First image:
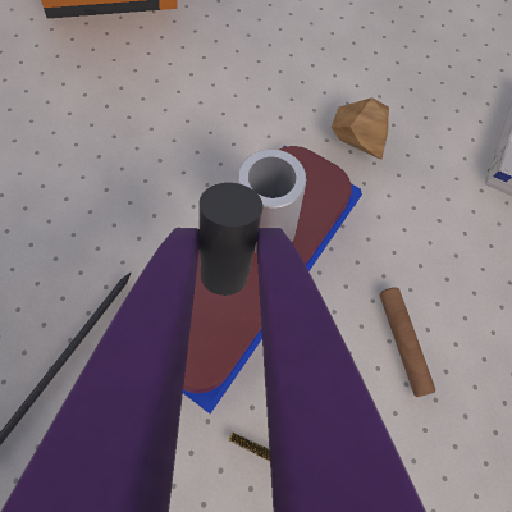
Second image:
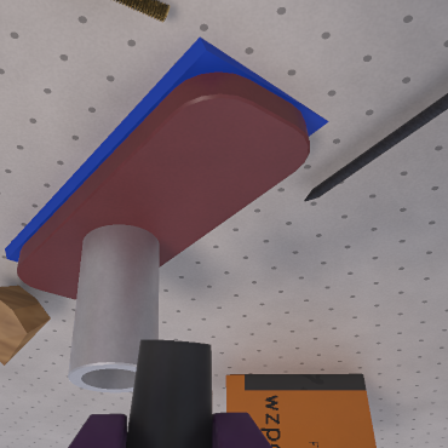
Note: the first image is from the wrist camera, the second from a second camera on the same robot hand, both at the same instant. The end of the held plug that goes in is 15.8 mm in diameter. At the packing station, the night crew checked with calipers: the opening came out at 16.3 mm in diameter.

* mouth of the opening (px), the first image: (272, 177)
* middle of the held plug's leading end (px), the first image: (224, 276)
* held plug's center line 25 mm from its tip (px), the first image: (229, 217)
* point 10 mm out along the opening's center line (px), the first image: (273, 160)
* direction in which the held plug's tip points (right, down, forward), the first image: [-0.08, 0.72, 0.69]
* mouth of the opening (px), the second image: (113, 379)
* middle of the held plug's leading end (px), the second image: (175, 342)
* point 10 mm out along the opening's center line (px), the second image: (110, 421)
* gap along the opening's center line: 4.8 mm
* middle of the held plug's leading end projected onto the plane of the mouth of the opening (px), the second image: (175, 319)
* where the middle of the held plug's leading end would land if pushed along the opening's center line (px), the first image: (224, 282)
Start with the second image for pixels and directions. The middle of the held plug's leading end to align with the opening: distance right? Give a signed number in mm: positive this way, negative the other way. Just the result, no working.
-13.7
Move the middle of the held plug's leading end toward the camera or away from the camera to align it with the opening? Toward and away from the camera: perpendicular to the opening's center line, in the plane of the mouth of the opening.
away
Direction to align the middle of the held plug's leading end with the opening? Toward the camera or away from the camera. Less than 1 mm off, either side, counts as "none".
away
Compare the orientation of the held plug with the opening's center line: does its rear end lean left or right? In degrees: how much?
left, 3°
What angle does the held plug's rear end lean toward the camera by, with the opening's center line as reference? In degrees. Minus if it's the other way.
-18
